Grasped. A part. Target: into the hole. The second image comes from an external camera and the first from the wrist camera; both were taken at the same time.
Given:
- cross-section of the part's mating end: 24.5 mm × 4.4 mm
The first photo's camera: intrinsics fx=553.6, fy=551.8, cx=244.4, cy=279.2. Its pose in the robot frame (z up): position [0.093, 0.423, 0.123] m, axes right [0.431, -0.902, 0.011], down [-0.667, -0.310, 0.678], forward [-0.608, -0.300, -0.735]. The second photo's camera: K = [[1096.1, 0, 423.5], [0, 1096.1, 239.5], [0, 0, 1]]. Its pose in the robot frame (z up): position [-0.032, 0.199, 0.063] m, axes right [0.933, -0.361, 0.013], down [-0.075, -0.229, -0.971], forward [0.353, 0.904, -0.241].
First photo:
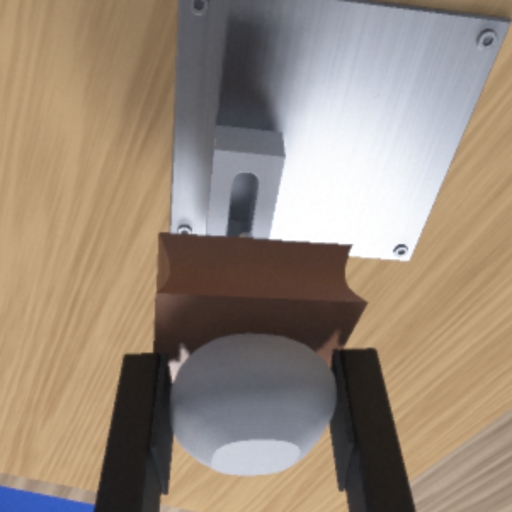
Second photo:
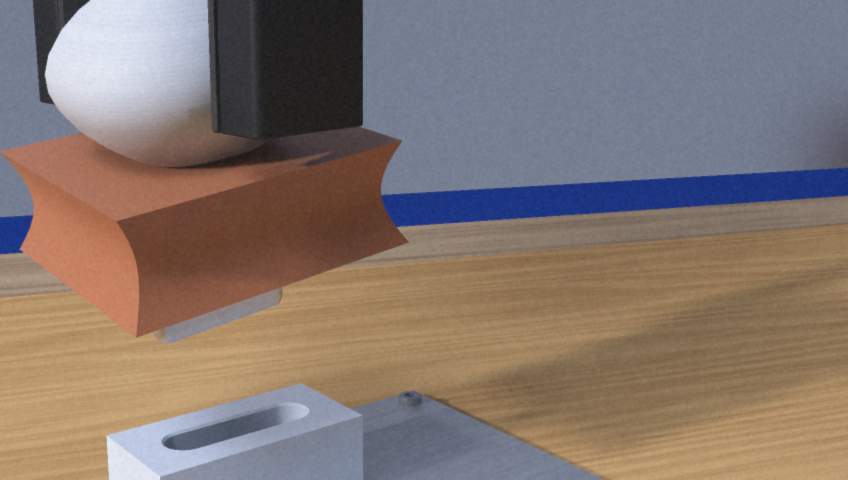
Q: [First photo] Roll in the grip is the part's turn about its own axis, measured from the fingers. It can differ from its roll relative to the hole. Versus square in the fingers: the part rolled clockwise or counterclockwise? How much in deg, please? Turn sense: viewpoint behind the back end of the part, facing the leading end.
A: Clockwise, 10 degrees
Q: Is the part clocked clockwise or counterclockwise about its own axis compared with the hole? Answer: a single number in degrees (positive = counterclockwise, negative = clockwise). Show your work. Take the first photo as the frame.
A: Across its leading end, its midline runs from (233, 260) to (248, 261)
Matched to the hole, that would run from (233, 261) to (248, 261)
So it's rolled about 1° clockwise
Answer: -1
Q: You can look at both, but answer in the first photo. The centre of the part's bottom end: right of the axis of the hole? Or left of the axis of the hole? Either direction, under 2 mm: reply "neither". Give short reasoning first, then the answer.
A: Leading end at (241, 261), hole at (241, 211)
Gap along the axis ≈ 20.3 mm
Pushed straight in, it lands at (240, 218)
Its miss has a component of 1.4 px left
Scale that way ≈ 3.26 px/mm
Offset = 1.4 / 3.26 = 0.4 mm
Answer: neither
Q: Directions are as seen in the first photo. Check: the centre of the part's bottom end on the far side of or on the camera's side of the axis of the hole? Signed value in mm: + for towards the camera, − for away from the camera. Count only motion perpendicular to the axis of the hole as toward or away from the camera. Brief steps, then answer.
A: The first photo: leading end at (241, 261), hole at (241, 211)
The second photo: leading end at (220, 319), hole at (237, 425)
Let g be the gap along the axis, d the offset away from the first photo's camera, and s the offset to the right in the first photo
s ≈ -0.4 mm
In the first photo it looks 14.0 mm out along the axis: 0.58 g + 0.81 d = 14.0
In the second photo it looks 18.2 mm out along the axis: 0.92 g - 0.24 d - 0.32 s = 18.2
Solving: g = 20.4 mm, d = 2.7 mm
Answer: -2.7
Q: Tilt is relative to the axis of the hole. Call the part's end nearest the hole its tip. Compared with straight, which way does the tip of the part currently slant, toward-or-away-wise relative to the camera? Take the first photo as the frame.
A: Toward the camera
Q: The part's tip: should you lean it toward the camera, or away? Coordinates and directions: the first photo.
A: away
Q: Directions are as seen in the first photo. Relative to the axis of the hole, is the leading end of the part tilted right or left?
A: Left
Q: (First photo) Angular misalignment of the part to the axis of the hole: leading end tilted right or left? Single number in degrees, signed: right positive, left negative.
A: -3
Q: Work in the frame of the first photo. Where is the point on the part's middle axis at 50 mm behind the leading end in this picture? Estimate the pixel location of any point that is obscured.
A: (253, 428)
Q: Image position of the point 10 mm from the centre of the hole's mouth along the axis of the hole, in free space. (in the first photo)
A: (242, 231)
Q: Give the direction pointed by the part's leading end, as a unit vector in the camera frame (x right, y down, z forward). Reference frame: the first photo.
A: [-0.06, -0.78, 0.62]
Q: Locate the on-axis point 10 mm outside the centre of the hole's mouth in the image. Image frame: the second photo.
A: (236, 372)
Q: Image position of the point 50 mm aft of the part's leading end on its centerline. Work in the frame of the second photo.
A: (180, 29)
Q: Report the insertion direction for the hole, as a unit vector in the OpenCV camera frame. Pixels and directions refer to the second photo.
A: [-0.01, 0.97, 0.24]
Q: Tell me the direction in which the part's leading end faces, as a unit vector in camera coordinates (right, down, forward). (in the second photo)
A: [0.05, 0.93, 0.37]
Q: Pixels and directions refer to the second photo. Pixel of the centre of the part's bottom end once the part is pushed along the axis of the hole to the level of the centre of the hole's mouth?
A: (224, 428)
